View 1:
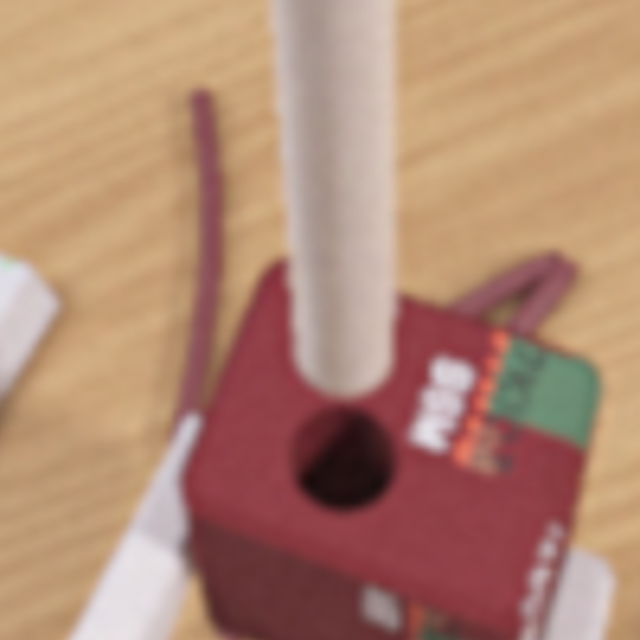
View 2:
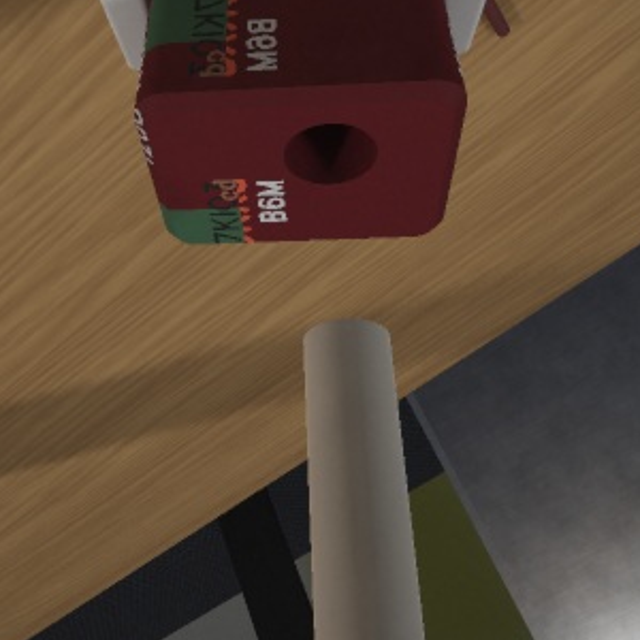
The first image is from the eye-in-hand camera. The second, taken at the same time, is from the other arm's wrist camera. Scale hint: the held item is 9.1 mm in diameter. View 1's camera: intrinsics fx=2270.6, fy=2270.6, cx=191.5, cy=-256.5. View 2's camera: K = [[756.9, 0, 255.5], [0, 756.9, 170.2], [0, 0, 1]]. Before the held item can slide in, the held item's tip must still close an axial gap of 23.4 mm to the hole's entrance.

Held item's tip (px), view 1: (344, 349)
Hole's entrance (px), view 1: (343, 458)
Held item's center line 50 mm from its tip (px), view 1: (336, 101)
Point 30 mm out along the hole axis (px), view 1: (339, 345)
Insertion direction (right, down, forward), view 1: [0.07, 0.60, 0.80]
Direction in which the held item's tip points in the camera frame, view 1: [0.07, 0.60, 0.80]
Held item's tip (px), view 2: (346, 339)
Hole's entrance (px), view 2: (330, 155)
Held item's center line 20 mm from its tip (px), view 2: (362, 546)
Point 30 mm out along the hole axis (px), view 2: (347, 390)
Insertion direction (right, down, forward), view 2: [0.01, -0.78, 0.63]
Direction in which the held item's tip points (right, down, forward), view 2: [0.01, -0.78, 0.63]
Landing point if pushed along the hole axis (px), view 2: (333, 166)
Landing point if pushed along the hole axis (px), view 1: (347, 437)
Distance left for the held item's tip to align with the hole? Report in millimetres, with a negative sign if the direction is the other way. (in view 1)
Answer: +0.5
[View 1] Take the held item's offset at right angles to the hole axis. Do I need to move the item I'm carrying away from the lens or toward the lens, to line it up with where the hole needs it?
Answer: I need to move it toward the lens.
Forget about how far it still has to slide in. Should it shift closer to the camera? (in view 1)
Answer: Yes
